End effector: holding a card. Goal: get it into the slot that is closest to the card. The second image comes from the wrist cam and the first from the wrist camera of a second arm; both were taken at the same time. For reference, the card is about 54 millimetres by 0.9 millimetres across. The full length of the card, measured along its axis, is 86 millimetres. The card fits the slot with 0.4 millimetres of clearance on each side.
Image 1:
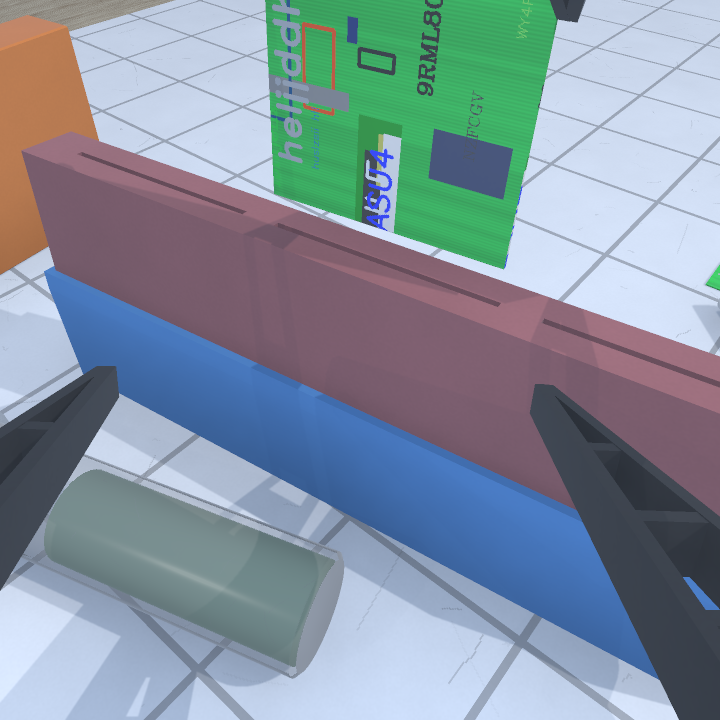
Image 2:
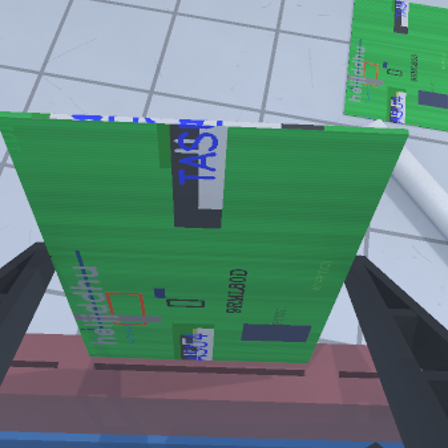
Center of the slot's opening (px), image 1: (379, 261)
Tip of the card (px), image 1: (381, 228)
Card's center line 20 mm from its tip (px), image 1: (388, 133)
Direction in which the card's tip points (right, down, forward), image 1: [-0.04, 0.76, 0.64]
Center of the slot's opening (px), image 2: (199, 369)
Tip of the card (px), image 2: (199, 358)
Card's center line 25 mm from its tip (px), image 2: (200, 316)
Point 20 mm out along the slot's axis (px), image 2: (201, 340)
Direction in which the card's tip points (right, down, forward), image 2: [-0.05, 0.53, 0.85]
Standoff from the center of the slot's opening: 7.9 mm
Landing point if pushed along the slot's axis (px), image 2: (199, 369)
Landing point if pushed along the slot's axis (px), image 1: (379, 261)

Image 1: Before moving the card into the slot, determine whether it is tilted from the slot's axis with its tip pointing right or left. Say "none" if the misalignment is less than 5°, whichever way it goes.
none

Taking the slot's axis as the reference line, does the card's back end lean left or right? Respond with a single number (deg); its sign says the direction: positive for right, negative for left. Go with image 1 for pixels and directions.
-0.6

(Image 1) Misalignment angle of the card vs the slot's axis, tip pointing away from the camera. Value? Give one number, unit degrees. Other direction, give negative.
-0.3
